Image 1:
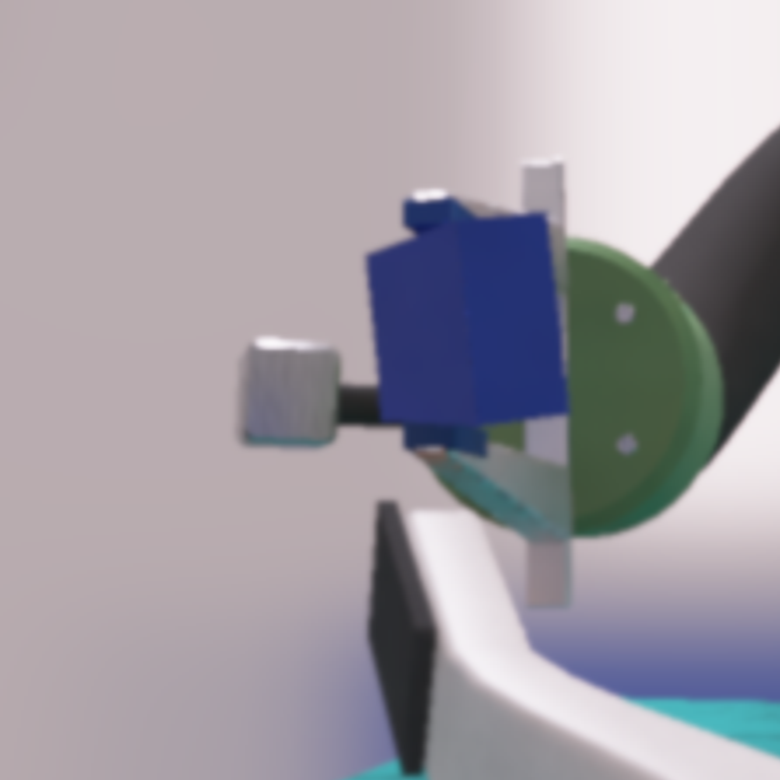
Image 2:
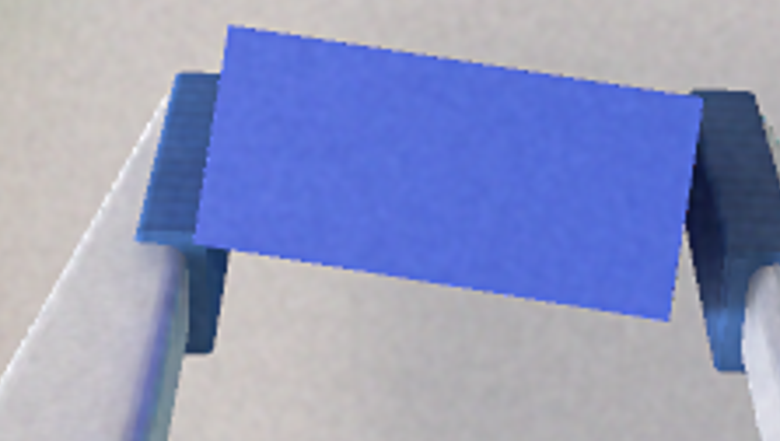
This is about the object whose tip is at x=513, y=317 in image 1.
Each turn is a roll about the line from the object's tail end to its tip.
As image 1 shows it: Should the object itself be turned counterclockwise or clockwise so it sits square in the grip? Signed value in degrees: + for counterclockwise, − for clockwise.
-7

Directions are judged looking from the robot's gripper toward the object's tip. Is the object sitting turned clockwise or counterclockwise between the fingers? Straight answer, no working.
Clockwise
